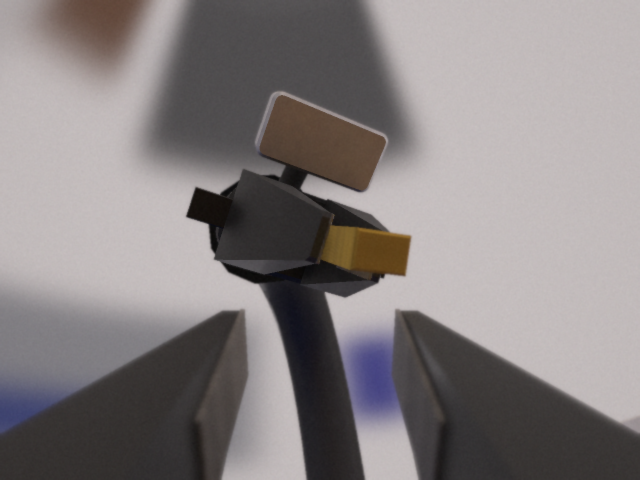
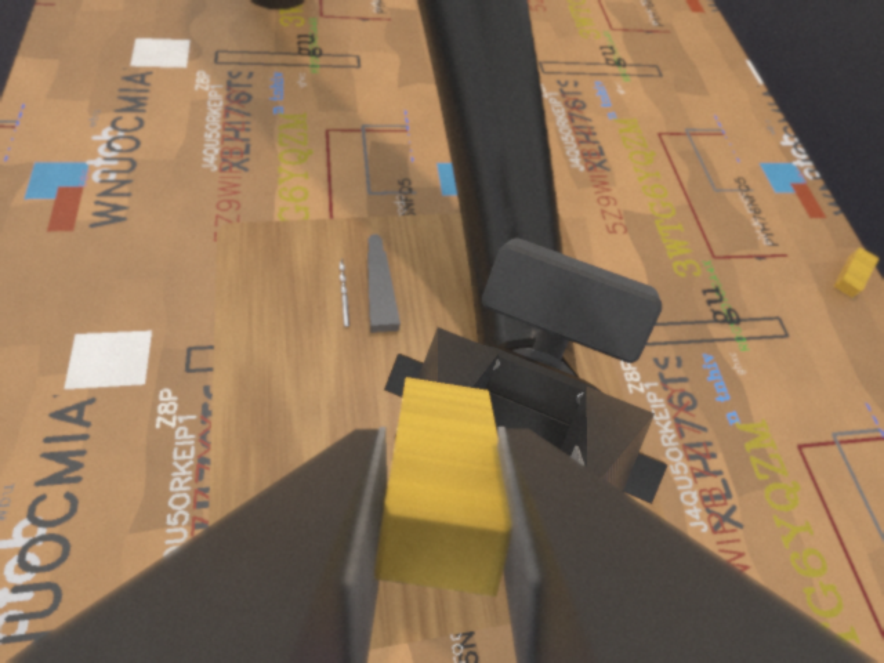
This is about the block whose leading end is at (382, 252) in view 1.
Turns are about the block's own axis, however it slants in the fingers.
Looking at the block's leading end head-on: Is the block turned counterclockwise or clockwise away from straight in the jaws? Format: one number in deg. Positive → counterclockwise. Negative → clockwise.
9.9
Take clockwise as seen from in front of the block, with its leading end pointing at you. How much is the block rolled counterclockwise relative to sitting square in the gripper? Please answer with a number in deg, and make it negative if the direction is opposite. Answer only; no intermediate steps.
9.9
